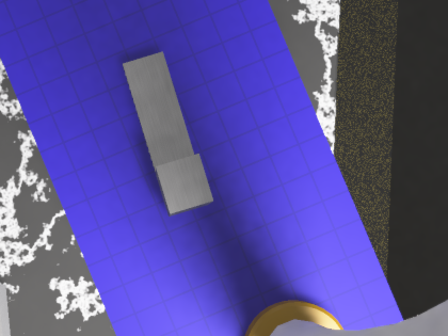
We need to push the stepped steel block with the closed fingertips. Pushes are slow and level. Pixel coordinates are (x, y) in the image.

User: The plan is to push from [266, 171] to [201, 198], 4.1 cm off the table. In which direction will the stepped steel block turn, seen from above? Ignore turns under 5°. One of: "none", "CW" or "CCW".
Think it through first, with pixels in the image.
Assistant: In the image, it goes mostly left.
The center of mass is at [173, 157]. Projected to the push's height, it's at [174, 153].
The push's line passes below the center of mass.
Pushing left, below the center of mass, turns it clockwise.
Answer: CW
